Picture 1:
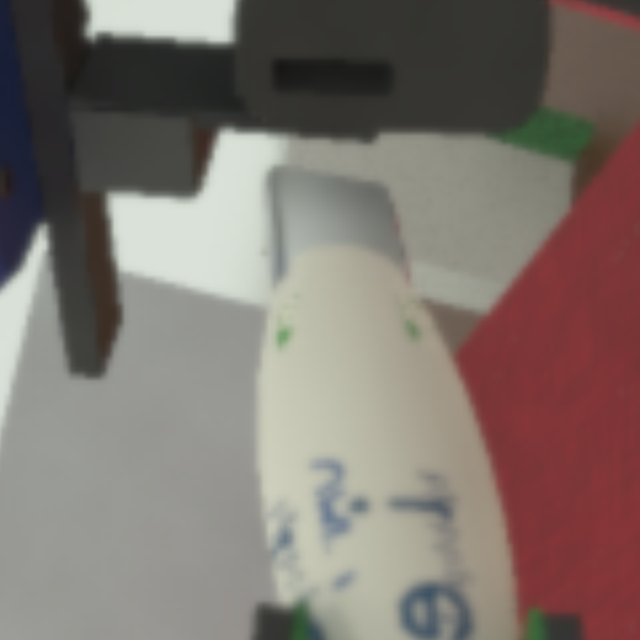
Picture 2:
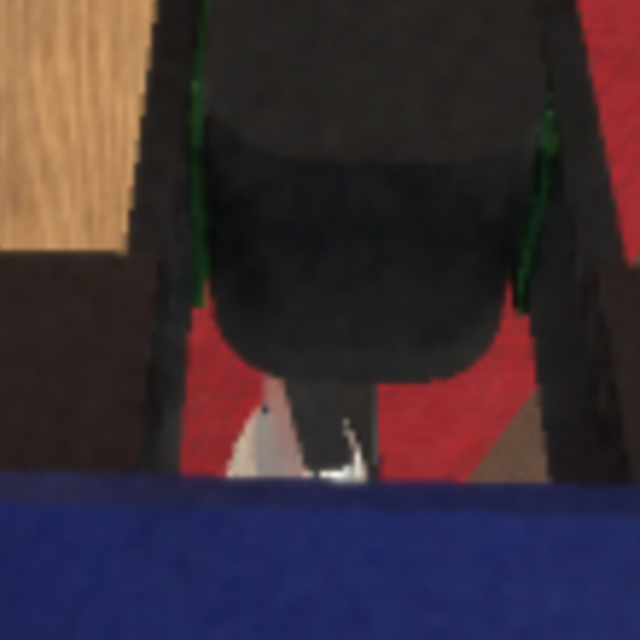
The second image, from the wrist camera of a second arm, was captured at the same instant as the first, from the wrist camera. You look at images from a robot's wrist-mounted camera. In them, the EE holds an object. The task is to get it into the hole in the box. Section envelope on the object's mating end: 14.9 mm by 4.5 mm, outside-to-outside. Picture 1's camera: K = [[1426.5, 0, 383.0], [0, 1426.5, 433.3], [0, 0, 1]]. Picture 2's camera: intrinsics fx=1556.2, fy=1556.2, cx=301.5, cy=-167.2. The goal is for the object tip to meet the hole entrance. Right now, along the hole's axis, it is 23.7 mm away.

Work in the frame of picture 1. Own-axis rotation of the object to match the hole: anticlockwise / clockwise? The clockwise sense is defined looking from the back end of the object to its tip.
Anticlockwise
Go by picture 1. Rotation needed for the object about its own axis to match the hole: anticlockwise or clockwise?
Anticlockwise
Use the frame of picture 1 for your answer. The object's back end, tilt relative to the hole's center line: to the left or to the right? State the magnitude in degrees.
Right, 8°
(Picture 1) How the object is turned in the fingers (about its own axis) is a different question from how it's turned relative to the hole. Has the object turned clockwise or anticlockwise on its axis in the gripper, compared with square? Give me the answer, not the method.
Clockwise
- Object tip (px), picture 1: (325, 189)
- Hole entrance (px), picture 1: (333, 77)
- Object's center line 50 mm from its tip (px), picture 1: (386, 524)
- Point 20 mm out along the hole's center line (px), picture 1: (327, 170)
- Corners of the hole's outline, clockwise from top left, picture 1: (271, 56), (396, 61), (394, 97), (271, 93)
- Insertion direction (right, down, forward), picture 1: [0.01, -0.71, 0.70]
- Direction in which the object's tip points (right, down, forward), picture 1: [-0.14, -0.72, 0.68]
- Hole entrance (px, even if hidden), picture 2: (318, 236)
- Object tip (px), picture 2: (310, 392)
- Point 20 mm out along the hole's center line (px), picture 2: (311, 369)
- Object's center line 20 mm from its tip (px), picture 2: (303, 467)
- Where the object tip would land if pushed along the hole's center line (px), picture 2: (318, 237)
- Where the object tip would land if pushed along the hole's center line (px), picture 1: (332, 77)
